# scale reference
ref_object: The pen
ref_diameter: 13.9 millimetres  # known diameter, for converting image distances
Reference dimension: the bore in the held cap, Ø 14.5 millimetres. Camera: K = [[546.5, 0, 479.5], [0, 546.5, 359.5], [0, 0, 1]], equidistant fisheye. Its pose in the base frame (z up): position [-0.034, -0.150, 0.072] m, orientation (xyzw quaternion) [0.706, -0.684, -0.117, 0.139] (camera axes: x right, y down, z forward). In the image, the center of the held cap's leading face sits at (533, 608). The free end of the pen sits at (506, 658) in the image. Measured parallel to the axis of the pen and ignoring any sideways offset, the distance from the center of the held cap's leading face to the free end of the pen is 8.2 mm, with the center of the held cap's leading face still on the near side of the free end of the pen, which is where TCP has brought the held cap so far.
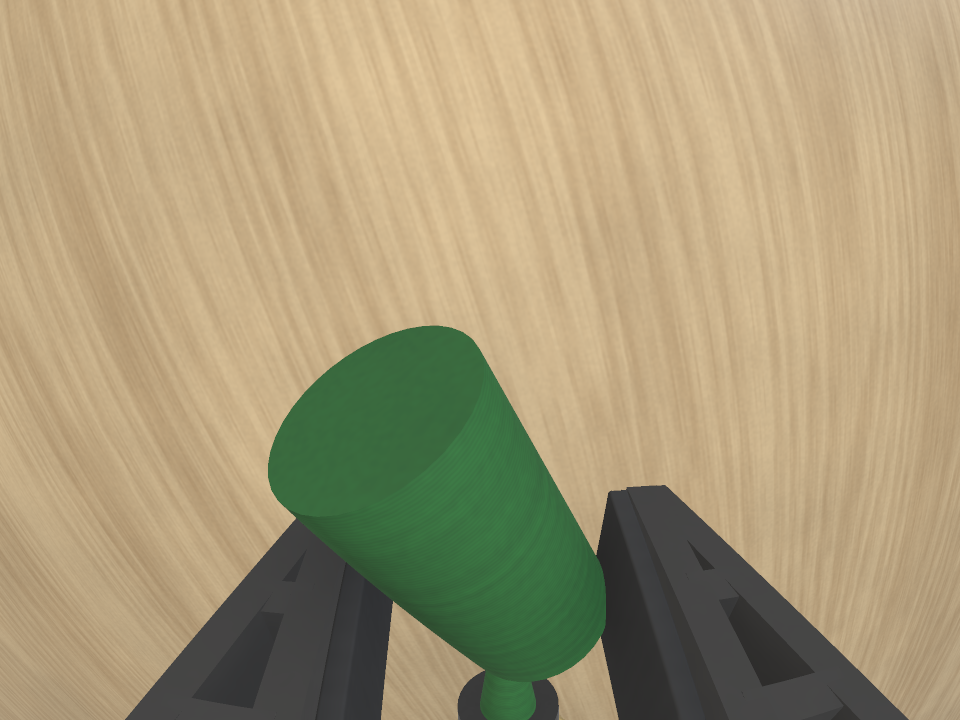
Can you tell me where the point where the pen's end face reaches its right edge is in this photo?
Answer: (525, 658)
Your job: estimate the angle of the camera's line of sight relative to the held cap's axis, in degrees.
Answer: 31°
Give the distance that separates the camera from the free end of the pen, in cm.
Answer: 6.4 cm
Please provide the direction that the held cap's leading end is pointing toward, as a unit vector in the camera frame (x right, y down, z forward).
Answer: [0.41, 0.72, 0.56]
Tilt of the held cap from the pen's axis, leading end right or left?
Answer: right
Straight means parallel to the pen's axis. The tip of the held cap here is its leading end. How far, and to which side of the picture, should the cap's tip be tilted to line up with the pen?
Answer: 21° to the left
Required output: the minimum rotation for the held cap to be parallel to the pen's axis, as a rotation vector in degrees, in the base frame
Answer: [-1, 15, -22]
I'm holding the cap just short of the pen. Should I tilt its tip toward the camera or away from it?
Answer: Toward the camera.
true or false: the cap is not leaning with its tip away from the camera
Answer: false
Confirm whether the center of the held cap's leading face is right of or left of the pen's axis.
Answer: right
